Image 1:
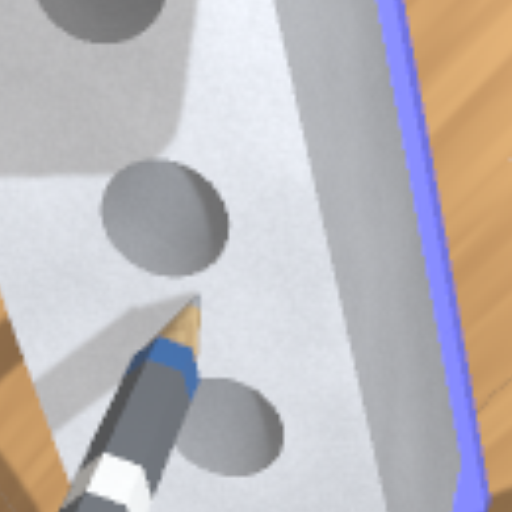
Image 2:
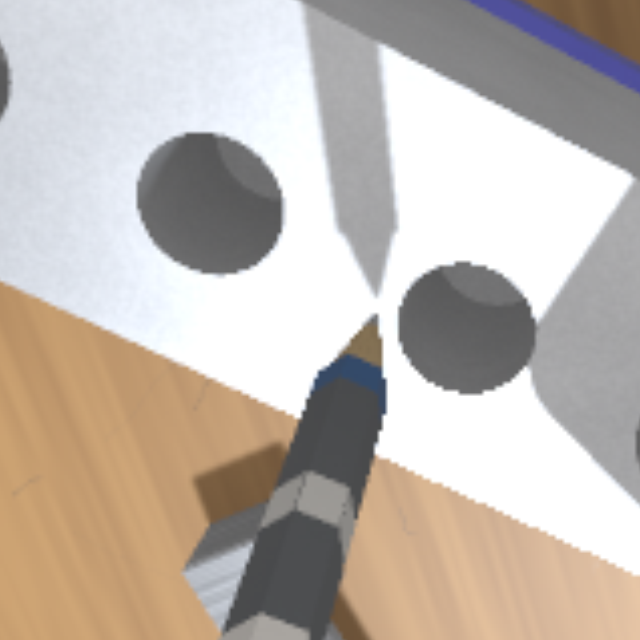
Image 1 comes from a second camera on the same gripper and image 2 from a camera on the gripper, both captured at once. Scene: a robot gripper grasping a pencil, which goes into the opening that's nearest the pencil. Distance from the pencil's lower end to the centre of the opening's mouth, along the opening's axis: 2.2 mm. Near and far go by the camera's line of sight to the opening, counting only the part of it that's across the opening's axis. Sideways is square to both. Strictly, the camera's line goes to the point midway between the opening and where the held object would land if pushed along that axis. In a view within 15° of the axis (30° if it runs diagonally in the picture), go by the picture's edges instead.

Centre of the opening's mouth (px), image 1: [164, 219]
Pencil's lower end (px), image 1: [198, 297]
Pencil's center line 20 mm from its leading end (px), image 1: [159, 384]
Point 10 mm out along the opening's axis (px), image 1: [137, 263]
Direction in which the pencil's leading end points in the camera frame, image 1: [0.09, -0.57, 0.82]
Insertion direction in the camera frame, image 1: [0.16, -0.63, 0.76]
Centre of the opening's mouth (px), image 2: [466, 329]
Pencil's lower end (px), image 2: [375, 316]
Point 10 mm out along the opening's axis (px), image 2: [455, 361]
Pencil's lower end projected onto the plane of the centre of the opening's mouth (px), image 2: [379, 310]
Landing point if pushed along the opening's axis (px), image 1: [203, 287]
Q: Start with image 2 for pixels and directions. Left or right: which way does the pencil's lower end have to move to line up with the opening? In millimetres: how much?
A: 9.3 mm right
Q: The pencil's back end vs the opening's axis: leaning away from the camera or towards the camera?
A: Away
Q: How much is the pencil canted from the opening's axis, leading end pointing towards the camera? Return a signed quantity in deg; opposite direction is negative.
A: 5.1
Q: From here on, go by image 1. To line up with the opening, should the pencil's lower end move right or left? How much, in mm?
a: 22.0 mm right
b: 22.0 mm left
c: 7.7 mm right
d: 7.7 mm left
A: d
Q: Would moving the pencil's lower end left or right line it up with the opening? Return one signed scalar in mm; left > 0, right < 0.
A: 7.7
